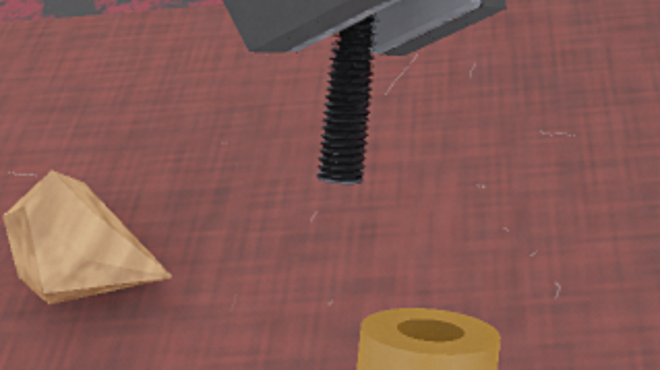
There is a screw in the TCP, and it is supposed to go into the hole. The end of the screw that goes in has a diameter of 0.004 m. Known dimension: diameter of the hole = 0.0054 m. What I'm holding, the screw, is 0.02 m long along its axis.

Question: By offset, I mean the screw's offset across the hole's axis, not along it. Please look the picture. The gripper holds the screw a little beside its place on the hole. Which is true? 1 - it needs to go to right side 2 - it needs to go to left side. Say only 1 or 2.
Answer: 1
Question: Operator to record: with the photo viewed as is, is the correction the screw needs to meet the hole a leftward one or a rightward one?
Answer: Rightward
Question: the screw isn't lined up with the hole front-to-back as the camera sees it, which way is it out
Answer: back, away from the camera
